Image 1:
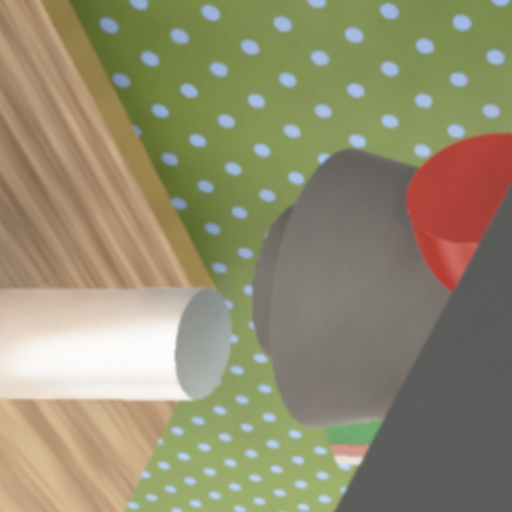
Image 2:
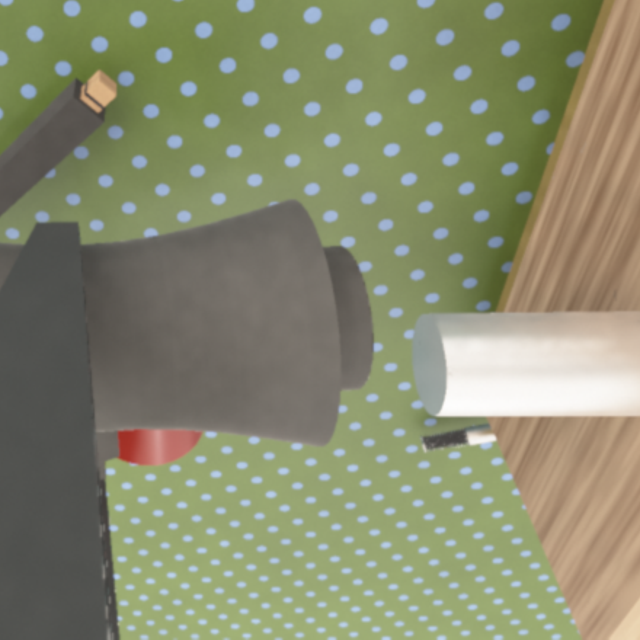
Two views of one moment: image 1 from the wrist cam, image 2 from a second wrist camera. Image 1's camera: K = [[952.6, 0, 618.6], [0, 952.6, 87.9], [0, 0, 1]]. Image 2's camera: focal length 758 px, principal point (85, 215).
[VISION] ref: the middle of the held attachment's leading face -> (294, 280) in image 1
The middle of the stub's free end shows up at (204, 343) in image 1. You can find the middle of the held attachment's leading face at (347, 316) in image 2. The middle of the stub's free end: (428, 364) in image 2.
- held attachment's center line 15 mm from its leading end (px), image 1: (382, 287)
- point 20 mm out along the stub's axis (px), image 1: (331, 343)
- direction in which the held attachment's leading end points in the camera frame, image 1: [-0.98, -0.04, 0.17]
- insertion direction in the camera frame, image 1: [-0.99, 0.03, 0.10]
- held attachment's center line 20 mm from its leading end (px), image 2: (235, 325)
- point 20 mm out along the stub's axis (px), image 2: (303, 364)
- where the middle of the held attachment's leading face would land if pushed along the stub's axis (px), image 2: (408, 315)
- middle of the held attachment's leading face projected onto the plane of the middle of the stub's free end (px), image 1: (232, 280)

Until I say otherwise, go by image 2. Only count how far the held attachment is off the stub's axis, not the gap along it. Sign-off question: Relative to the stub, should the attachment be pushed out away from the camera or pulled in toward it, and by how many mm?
In toward the camera, 8 mm

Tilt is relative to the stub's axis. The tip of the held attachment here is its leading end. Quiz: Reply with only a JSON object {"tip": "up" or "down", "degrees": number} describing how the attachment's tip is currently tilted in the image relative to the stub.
{"tip": "up", "degrees": 4}

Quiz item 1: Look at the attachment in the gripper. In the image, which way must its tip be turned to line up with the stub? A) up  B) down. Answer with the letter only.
B

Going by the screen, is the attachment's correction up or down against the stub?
The correction is down on the screen.

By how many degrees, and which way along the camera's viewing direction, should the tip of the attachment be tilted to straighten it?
4° toward the camera

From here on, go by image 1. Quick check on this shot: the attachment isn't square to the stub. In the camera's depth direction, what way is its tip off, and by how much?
Away from the camera, 3°

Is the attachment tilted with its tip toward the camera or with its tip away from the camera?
It's tilted 3° with its tip away from the camera.
